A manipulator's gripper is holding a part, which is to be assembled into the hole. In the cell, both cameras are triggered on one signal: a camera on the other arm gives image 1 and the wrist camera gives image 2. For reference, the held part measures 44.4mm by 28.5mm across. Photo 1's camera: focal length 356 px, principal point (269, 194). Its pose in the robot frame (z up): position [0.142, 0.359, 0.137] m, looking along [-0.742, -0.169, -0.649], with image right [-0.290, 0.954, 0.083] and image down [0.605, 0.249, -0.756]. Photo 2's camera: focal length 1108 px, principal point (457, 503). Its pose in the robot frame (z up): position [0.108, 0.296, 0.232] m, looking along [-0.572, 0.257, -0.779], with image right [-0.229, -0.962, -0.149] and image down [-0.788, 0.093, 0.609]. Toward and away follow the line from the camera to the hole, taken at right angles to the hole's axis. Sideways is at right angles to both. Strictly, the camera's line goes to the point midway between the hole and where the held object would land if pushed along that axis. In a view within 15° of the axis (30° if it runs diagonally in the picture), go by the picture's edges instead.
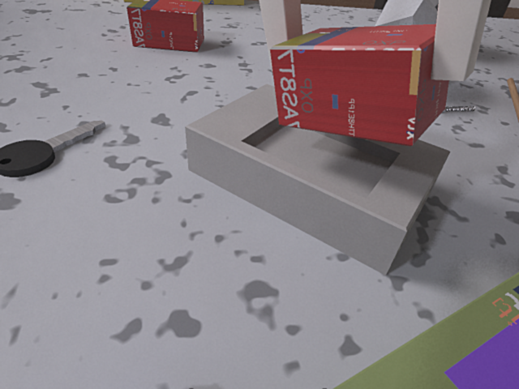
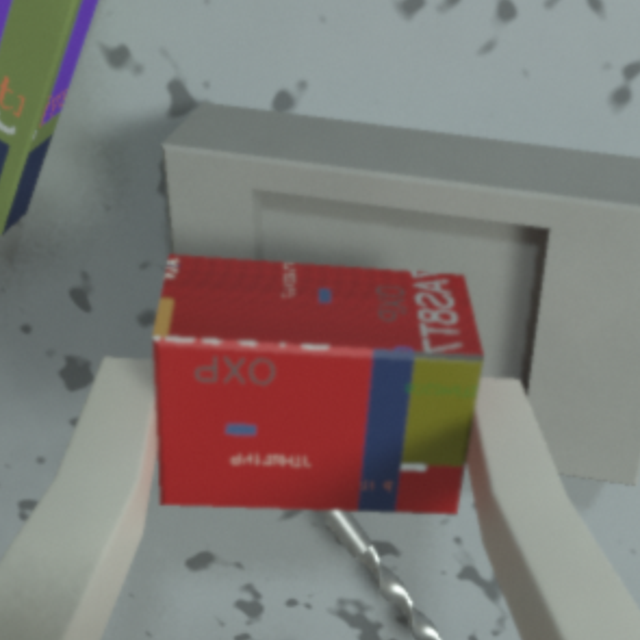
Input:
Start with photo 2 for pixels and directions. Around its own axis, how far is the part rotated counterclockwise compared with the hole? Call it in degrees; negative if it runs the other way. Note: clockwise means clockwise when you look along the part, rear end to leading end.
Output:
-3

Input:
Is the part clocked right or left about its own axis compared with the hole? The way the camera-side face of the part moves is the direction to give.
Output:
right

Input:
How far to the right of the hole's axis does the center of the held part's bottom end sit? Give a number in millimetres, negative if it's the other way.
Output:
-8.9

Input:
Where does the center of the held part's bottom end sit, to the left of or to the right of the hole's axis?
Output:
left

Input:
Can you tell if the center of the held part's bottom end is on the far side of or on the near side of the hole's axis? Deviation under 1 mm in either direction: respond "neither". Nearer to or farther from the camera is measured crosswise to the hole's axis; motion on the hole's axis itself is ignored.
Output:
far side

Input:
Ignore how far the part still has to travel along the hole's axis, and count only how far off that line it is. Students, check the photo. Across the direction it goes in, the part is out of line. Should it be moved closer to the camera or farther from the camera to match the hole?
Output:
Closer

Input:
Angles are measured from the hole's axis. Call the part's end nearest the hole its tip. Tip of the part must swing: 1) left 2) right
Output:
2

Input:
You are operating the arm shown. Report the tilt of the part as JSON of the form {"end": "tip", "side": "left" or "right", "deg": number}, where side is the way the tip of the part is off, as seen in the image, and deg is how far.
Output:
{"end": "tip", "side": "left", "deg": 14}
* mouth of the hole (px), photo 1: (321, 147)
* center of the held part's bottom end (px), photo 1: (359, 119)
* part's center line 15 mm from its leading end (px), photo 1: (359, 72)
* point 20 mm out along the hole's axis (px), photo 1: (332, 95)
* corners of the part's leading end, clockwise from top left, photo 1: (282, 125), (323, 100), (441, 112), (410, 146)
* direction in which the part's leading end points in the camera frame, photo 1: [0.13, 0.84, 0.53]
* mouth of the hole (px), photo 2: (395, 299)
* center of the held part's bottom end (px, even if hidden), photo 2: (314, 343)
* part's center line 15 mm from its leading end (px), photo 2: (316, 395)
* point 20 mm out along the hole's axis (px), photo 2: (370, 359)
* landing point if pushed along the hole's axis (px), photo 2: (336, 301)
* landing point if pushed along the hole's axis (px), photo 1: (349, 155)

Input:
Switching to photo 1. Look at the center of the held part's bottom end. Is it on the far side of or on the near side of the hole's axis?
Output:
near side

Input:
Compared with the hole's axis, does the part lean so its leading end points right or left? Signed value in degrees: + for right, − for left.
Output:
14

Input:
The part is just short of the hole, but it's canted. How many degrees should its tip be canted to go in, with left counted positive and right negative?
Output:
+14°
